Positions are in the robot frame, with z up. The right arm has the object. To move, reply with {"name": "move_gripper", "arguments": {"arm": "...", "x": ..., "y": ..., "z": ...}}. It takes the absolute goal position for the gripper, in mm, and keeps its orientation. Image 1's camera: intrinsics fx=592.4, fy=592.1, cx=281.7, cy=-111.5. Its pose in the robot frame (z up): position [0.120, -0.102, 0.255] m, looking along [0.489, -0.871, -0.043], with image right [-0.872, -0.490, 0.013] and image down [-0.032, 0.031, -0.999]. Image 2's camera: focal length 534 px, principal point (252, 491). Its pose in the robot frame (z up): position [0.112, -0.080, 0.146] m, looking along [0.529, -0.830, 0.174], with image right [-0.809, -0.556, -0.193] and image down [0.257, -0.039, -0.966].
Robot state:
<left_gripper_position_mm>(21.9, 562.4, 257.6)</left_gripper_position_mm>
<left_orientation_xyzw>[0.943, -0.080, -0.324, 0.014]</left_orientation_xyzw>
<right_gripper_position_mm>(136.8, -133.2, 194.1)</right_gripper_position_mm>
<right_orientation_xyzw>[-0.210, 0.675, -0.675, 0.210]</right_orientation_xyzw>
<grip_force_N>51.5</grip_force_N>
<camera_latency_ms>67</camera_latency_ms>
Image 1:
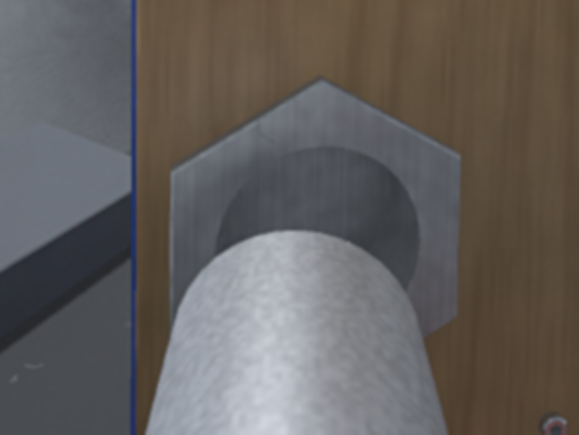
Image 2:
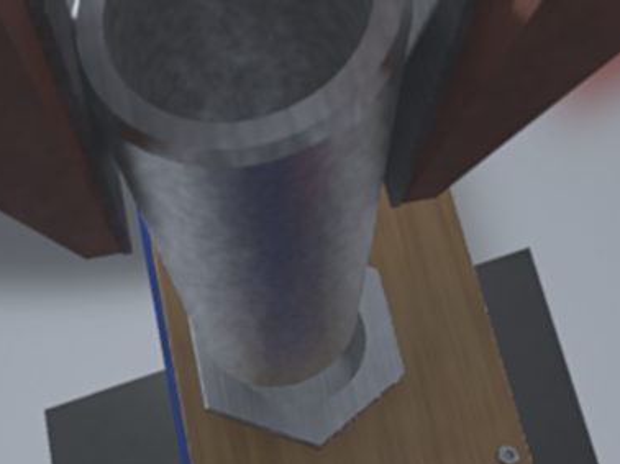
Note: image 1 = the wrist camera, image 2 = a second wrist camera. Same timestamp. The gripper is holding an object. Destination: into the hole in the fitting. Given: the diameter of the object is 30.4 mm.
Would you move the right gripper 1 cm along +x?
{"name": "move_gripper", "arguments": {"arm": "right", "x": 146.8, "y": -133.2, "z": 194.1}}

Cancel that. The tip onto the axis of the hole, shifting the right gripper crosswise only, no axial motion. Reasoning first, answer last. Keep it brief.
Now at (136.8, -133.2, 194.1)
Move by (-4.9, -3.6, 1.7)
x: 136.8 - 4.9 = 131.9
y: -133.2 - 3.6 = -136.8
z: 194.1 + 1.7 = 195.8
So: {"name": "move_gripper", "arguments": {"arm": "right", "x": 131.9, "y": -136.8, "z": 195.8}}
